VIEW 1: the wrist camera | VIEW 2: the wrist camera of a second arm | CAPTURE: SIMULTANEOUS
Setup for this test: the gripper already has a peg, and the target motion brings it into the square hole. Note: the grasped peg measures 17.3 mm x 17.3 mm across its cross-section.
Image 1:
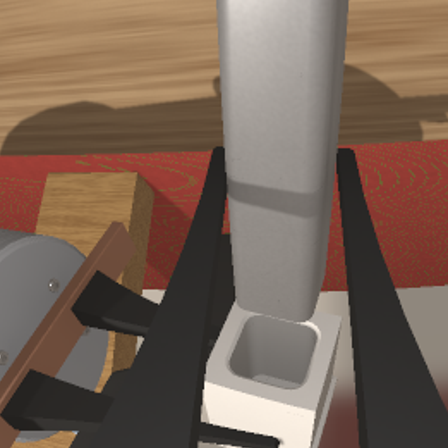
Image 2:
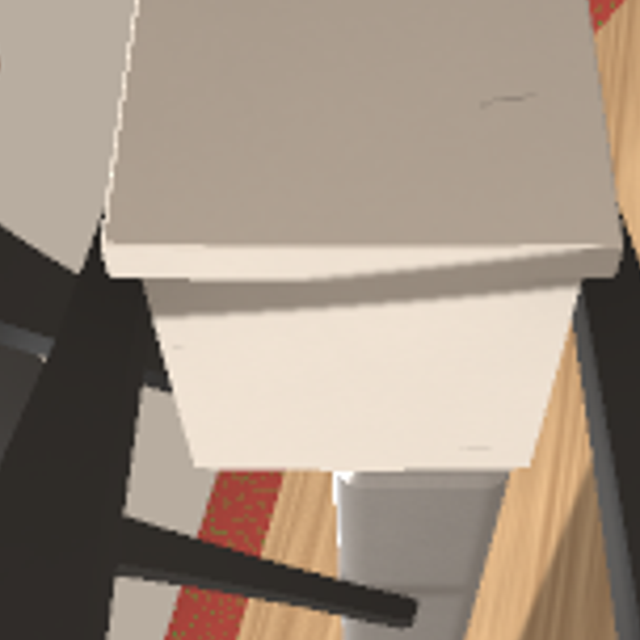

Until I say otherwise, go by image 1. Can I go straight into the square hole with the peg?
No. Move the peg 1.6 mm to the left and 5.8 mm toward the viewer. Then push it straight in.
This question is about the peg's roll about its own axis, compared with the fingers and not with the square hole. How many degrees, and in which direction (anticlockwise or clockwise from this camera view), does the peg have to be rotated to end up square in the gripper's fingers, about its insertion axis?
15°, anticlockwise
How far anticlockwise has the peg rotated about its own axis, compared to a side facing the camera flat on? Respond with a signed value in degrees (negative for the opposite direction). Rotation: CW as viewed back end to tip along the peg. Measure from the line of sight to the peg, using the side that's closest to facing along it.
-15
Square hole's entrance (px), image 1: (273, 348)
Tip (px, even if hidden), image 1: (281, 289)
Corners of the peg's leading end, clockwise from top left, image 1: (259, 258), (321, 271), (305, 322), (238, 307)
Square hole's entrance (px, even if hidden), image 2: (362, 326)
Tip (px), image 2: (423, 403)
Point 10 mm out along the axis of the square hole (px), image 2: (362, 375)
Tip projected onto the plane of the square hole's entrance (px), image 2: (430, 326)
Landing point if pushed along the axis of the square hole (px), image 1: (280, 328)
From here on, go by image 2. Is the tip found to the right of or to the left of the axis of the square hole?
Right
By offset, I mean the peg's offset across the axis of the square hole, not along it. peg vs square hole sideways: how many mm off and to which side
6.0 mm, right
